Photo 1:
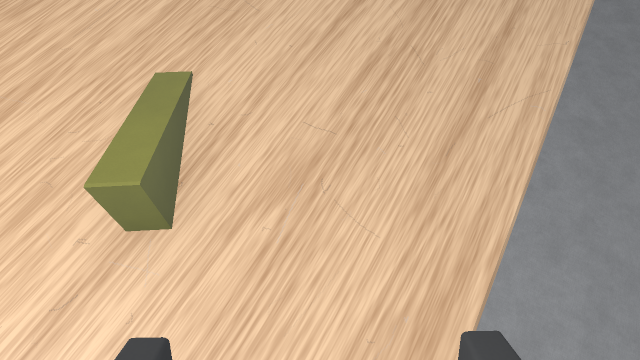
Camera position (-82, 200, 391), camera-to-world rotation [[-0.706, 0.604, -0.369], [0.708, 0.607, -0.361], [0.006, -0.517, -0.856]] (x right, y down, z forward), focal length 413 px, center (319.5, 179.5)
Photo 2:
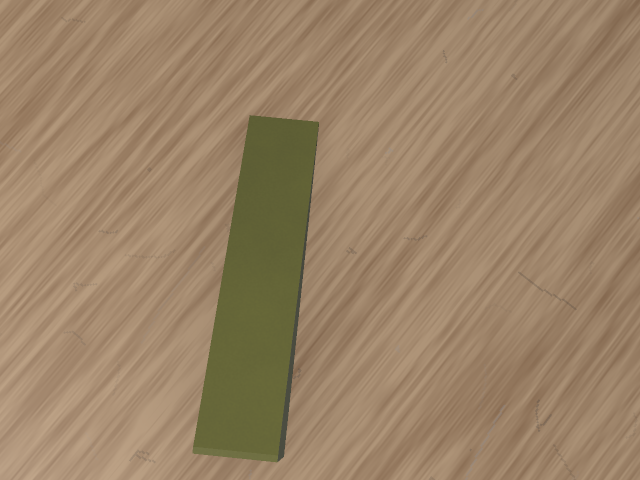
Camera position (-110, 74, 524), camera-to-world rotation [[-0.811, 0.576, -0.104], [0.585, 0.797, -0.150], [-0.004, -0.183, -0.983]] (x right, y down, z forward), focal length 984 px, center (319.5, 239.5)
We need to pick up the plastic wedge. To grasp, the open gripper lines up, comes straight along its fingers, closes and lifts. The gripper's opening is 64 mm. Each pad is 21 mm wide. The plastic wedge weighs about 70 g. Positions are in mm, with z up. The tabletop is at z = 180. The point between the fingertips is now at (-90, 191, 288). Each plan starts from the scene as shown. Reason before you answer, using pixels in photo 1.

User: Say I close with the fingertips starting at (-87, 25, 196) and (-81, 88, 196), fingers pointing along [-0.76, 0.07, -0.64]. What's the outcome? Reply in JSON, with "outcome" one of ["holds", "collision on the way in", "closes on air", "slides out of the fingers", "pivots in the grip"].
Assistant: Open fingertips: (103, 165) and (159, 247)
Their height above the table: 16 mm
Way in: clear.
The fingers overlap it by 22 mm from their tips.
They meet a corner or a slope.
That's too steep for friction to hold.
Answer: {"outcome": "slides out of the fingers"}

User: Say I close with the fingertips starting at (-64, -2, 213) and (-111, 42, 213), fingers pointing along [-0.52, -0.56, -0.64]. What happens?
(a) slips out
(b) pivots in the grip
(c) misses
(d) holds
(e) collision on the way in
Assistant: Open fingertips: (23, 142) and (145, 139)
Their height above the table: 33 mm
Way in: a finger hits the plastic wedge at (138, 178).
Answer: e

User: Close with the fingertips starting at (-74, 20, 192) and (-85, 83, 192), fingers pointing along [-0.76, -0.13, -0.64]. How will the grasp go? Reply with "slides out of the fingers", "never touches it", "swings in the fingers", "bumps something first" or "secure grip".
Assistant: Open fingertips: (81, 177) and (161, 238)
Their height above the table: 12 mm
Way in: clear.
The fingers overlap it by 17 mm from their tips.
They meet a corner or a slope.
That's too steep for friction to hold.
Answer: slides out of the fingers

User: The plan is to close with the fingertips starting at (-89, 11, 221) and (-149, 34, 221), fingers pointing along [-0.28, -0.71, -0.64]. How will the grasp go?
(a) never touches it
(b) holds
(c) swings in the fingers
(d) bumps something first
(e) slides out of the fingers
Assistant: Open fingertips: (73, 120) and (192, 84)
Their height above the table: 41 mm
Way in: clear.
Between the pads: nothing. They close 2 mm to the side of it.
Answer: a

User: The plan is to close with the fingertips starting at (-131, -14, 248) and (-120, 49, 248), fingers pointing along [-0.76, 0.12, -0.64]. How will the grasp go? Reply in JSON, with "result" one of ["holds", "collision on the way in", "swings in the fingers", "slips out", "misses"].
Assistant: Open fingertips: (96, 17) and (145, 91)
Their height above the table: 68 mm
Way in: clear.
Between the pads: nothing. They close 28 mm to the side of it.
Answer: {"result": "misses"}
